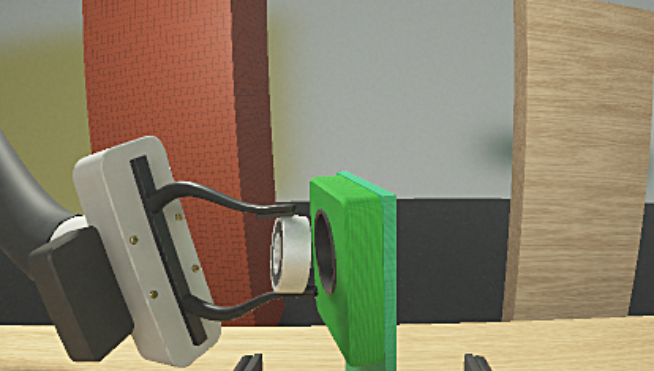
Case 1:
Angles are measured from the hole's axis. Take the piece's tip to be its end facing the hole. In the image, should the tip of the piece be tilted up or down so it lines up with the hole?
up
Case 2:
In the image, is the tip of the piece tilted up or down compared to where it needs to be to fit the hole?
down
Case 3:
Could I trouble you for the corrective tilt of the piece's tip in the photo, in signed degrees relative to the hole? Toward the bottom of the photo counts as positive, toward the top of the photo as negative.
-10°
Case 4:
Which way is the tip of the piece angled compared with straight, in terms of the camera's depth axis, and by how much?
Away from the camera, 4°
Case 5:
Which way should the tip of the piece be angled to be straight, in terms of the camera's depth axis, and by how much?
Toward the camera, 4°
